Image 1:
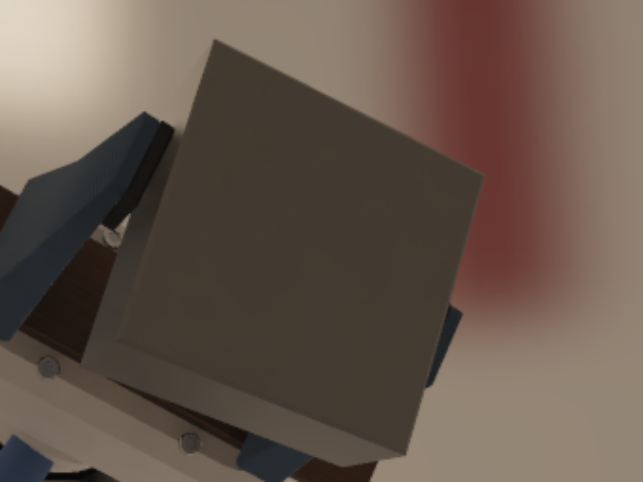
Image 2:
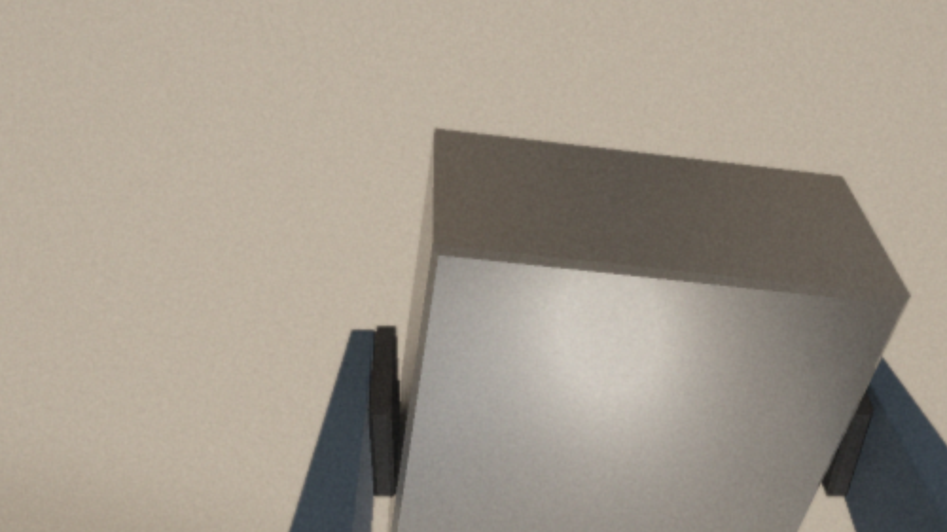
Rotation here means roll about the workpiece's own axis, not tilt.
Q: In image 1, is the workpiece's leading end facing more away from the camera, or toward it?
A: toward
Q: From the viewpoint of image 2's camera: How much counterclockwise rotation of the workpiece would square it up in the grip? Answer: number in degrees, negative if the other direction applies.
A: 8
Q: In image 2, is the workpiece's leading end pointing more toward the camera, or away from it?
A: away
